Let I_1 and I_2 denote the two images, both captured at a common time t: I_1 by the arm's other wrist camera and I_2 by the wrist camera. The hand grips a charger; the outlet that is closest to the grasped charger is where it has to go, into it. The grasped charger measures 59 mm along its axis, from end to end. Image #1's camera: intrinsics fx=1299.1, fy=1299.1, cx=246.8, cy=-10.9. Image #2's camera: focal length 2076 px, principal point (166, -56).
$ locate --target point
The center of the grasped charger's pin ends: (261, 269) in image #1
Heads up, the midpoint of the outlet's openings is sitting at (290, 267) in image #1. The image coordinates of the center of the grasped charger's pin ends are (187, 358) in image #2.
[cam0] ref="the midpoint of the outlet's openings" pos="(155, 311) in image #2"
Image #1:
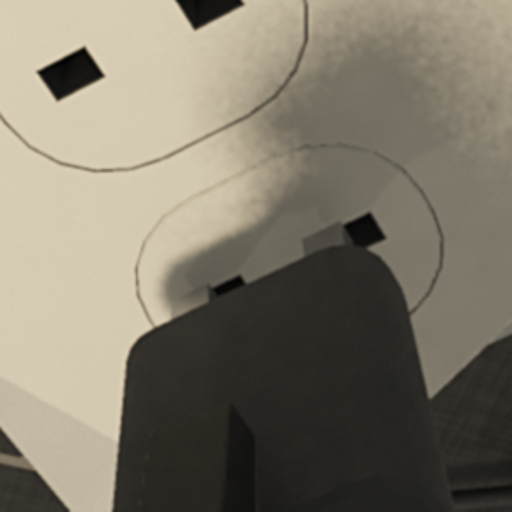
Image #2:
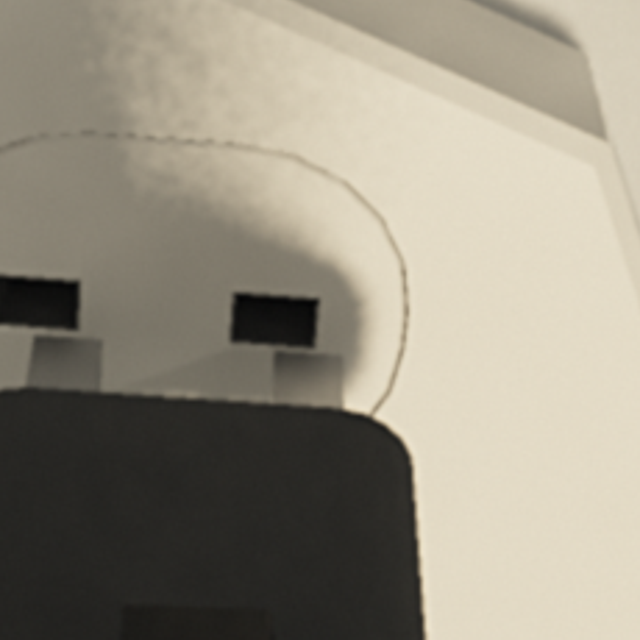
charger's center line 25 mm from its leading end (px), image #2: (173, 555)
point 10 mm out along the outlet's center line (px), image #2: (147, 377)
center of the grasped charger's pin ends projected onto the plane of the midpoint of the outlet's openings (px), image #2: (188, 344)
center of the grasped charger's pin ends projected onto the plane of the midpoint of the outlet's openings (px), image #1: (260, 260)
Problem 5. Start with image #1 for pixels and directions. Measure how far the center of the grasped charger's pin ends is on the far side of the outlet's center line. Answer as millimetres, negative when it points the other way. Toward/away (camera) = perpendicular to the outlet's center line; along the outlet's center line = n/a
-2.0
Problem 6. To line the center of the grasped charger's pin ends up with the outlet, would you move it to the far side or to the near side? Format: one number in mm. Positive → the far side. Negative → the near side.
+2.0
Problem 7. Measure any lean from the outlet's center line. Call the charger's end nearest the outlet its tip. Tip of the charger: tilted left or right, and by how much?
Right by 2°
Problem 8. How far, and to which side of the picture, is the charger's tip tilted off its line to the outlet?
2° to the right
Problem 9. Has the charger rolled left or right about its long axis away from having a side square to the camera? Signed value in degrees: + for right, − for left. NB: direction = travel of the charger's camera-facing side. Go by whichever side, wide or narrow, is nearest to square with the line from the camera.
-25
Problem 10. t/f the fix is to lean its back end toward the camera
false
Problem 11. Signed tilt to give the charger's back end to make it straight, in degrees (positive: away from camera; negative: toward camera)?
+2°
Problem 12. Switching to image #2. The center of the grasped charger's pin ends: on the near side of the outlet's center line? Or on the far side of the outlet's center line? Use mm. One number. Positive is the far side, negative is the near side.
+3.3
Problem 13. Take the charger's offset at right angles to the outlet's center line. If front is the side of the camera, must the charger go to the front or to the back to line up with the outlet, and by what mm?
To the front, 3.3 mm.
